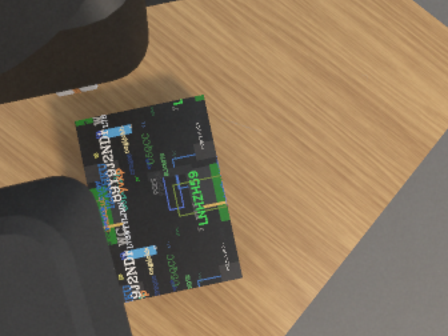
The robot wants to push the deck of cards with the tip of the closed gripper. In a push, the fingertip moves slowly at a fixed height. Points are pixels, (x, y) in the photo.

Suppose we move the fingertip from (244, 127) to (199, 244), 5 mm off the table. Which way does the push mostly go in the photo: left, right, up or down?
down

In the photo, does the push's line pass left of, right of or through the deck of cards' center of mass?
Right of it

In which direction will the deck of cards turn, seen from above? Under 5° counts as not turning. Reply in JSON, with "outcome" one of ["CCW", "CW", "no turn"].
{"outcome": "CW"}
